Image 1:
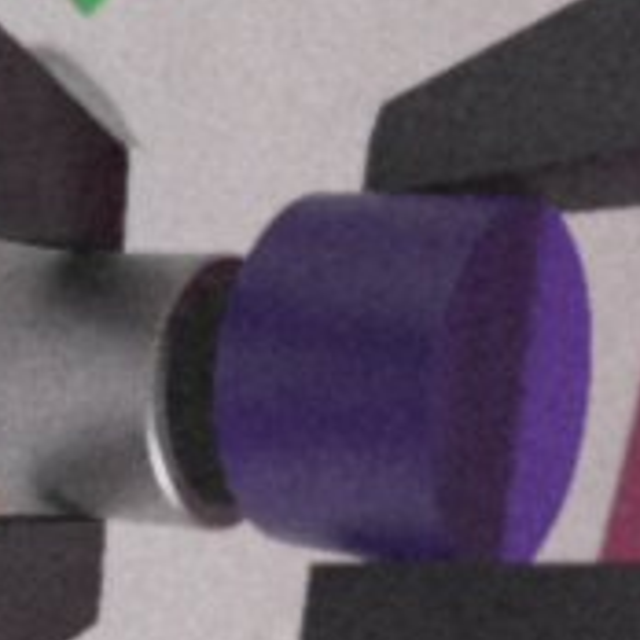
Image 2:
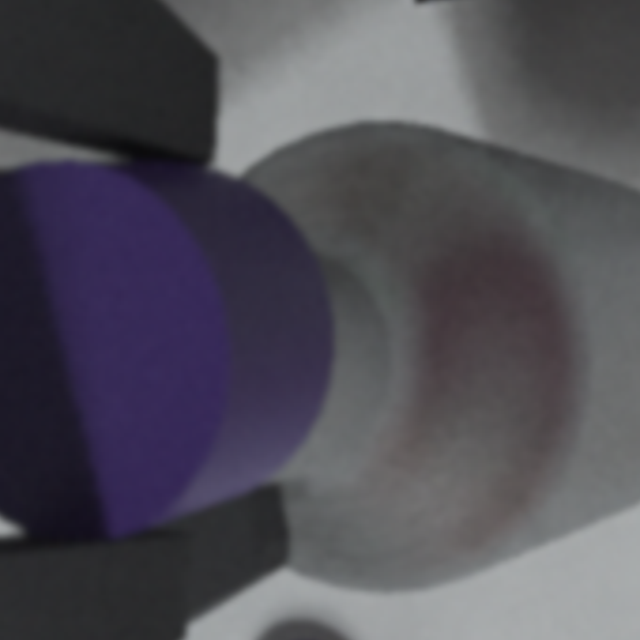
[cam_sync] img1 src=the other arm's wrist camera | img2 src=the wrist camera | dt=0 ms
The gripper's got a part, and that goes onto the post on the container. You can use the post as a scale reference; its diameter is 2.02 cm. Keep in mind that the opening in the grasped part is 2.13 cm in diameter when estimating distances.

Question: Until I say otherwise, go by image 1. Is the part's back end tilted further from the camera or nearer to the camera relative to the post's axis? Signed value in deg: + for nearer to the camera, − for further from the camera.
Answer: 1

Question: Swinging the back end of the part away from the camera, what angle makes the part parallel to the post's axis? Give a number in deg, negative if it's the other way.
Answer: 1

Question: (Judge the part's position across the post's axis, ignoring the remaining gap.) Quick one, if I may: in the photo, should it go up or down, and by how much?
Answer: Down, 1.9 mm

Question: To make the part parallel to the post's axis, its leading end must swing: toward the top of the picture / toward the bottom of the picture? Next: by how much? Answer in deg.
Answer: 4° down

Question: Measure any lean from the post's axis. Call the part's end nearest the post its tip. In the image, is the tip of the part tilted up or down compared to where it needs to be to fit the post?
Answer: up

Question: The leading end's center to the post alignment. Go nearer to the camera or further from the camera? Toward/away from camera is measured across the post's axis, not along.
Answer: nearer

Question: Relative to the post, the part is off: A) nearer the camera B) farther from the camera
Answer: B
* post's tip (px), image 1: [232, 392]
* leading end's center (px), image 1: [313, 368]
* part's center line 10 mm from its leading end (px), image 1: [439, 383]
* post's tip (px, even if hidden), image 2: [190, 367]
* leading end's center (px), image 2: [183, 333]
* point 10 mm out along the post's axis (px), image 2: [120, 370]
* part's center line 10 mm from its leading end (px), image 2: [109, 345]
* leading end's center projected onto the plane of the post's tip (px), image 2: [216, 333]
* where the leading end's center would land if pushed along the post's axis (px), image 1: [255, 366]

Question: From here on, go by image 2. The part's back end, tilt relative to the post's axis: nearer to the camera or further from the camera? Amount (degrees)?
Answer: 0°
